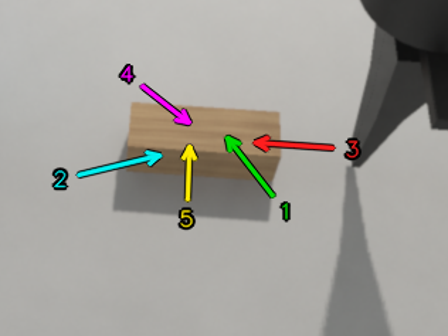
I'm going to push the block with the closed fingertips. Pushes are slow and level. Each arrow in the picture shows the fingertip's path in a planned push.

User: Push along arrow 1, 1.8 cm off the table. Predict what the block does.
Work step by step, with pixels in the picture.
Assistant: The push goes from (272, 195) to (227, 138).
In the picture, it goes mostly up.
The center of mass is at (202, 141). Projected to the push's height, it's at (203, 133).
The push's line passes right of the center of mass.
Pushing up, right of the center of mass, turns it counterclockwise.
Answer: It slides, and turns counterclockwise by about 25° (seen from above).
